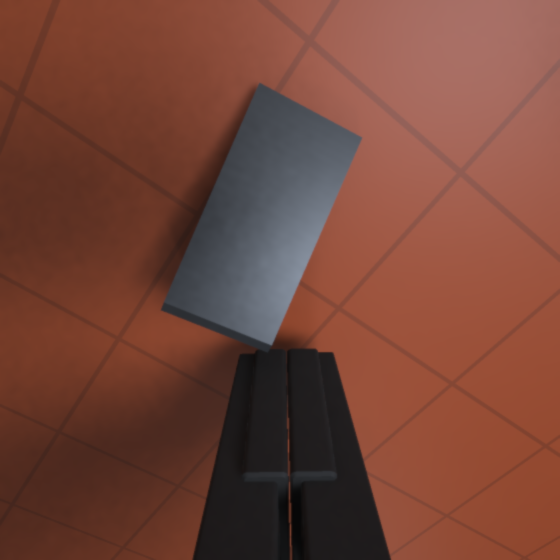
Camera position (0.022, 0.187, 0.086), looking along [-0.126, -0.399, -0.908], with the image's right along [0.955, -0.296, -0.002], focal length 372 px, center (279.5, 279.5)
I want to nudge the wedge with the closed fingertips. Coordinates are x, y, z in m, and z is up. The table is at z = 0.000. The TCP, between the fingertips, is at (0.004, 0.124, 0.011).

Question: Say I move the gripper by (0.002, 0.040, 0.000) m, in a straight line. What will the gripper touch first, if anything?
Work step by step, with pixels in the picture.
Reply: Path of the gripper's tip: (287, 390) to (242, 247)
Height above the table: 0.011 m to 0.011 m
After 0.006 m, a finger hits the wedge at (267, 352).
Answer: The wedge

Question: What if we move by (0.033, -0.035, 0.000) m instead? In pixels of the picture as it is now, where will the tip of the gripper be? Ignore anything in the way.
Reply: (436, 457)

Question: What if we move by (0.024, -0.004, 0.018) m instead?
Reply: (404, 439)

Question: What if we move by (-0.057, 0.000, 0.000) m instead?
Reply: (89, 438)

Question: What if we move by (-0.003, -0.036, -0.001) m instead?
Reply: (311, 480)

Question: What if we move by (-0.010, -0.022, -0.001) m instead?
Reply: (277, 453)
